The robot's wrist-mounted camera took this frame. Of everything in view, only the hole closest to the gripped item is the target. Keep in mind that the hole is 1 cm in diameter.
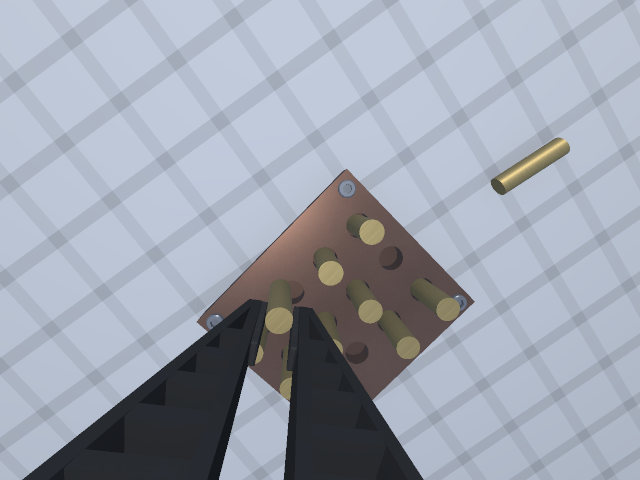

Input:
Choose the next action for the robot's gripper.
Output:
Swing the gripped item's back end 3 degrees to the left, pivoting on its tip. Move the gripped item 4.8 mm to the right and 1.8 mm away from the viewer. Then guide it straight in.

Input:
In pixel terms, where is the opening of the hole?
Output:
(292, 292)

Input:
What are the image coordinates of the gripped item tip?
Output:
(280, 289)

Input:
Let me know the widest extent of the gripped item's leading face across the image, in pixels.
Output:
21

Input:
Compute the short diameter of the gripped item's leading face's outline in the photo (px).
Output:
20

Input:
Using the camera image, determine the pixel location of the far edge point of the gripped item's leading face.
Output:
(278, 299)

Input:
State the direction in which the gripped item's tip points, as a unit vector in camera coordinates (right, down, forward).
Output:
[-0.11, -0.15, 0.98]

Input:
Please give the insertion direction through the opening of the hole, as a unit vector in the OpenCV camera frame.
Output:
[-0.06, -0.14, 0.99]

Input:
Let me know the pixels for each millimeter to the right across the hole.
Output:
2.5

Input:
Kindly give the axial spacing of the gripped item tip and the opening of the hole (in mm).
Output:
3.5

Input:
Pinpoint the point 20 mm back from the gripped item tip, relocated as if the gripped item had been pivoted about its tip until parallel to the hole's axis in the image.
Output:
(276, 306)

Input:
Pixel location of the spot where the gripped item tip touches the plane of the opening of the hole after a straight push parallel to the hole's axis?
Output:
(280, 286)
